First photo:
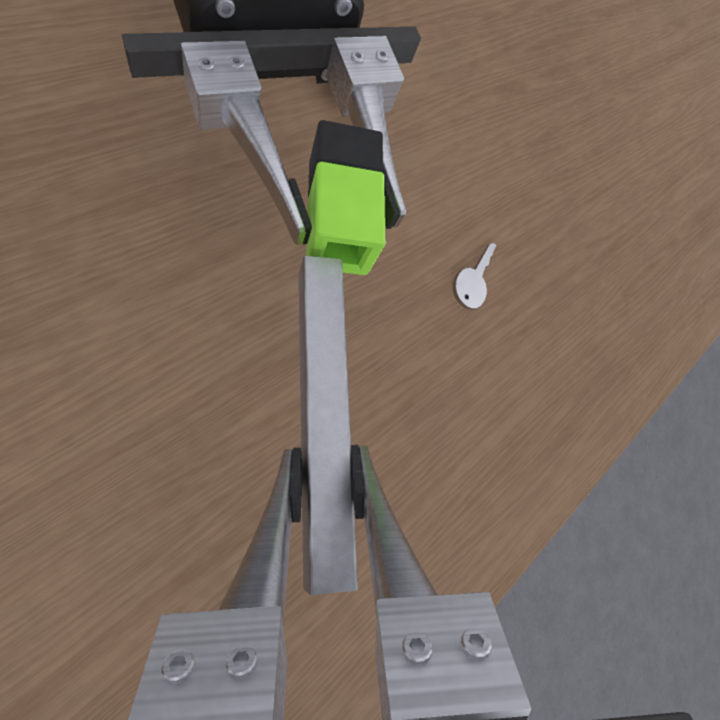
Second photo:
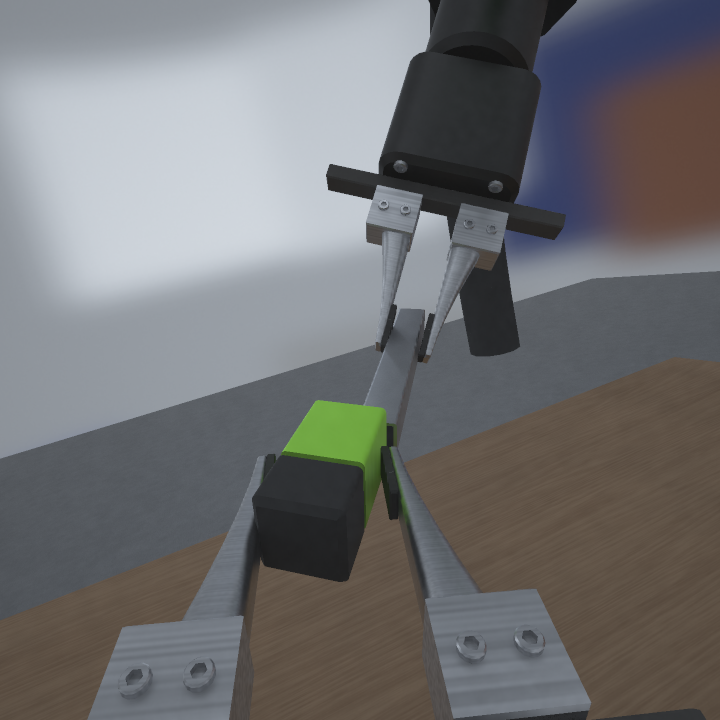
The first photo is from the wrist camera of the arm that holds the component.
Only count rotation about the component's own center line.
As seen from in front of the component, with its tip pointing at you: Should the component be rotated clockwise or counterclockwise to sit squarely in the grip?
clockwise
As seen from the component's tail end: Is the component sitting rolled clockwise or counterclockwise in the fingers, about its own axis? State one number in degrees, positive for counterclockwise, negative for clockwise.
-12
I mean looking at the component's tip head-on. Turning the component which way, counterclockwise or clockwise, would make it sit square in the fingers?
clockwise
